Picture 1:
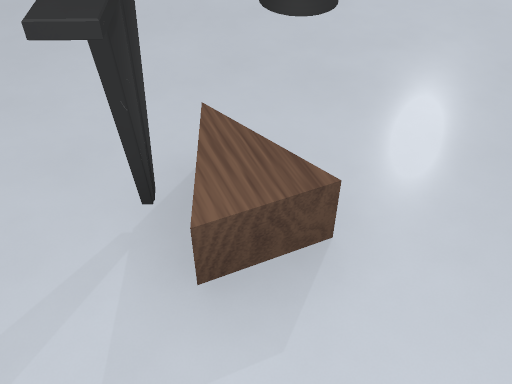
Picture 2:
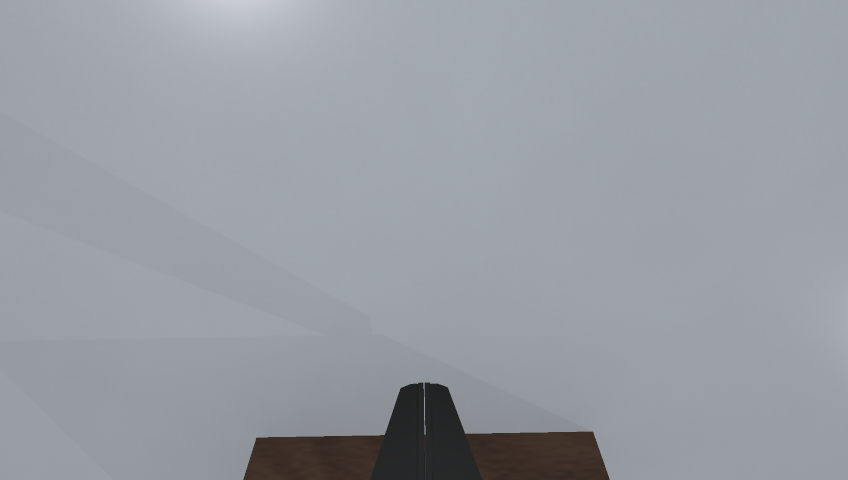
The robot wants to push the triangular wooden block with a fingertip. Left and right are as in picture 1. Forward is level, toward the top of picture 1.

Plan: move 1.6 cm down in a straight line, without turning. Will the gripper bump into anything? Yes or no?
Yes
